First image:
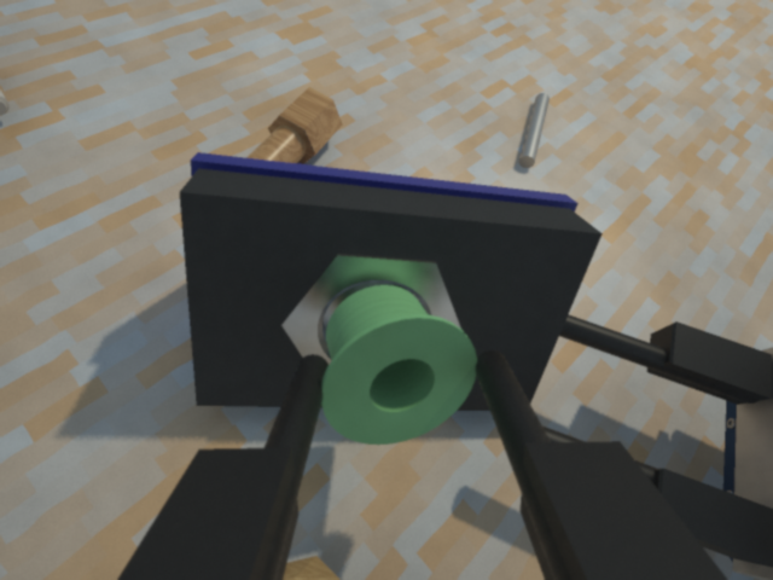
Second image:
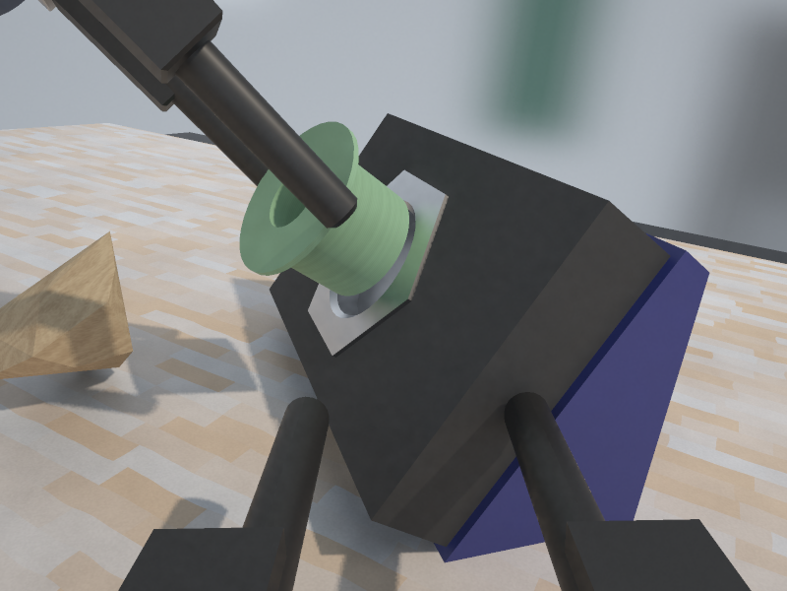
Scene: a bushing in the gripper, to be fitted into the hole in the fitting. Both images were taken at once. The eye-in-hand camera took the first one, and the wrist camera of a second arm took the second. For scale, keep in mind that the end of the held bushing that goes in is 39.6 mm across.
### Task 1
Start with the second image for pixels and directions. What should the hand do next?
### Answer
Swing the bushing's rear end 9° further from the camera, pivoting on its leading end. Move the bushing 3.3 mm toward the bottom of the picture. Then slide it straight in.
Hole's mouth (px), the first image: [375, 329]
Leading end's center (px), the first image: [376, 329]
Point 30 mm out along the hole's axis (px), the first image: [384, 382]
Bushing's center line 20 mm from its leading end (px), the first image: [391, 362]
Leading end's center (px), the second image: [365, 243]
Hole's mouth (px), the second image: [370, 257]
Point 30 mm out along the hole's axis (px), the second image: [299, 213]
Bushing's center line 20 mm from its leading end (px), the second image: [322, 215]
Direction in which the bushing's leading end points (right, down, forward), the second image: [0.66, 0.41, 0.63]
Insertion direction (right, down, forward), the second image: [0.75, 0.45, 0.49]
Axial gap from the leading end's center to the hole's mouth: 4.3 mm
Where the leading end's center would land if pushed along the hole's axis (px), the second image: [375, 249]
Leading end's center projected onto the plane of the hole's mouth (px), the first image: [375, 323]
